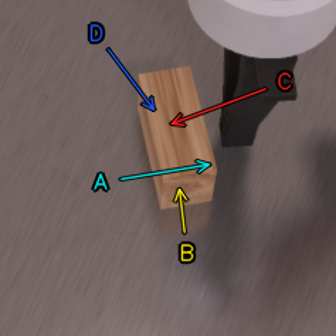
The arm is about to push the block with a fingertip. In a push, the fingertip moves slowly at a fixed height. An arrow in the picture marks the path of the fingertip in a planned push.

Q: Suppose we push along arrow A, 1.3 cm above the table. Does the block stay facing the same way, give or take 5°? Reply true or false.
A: false
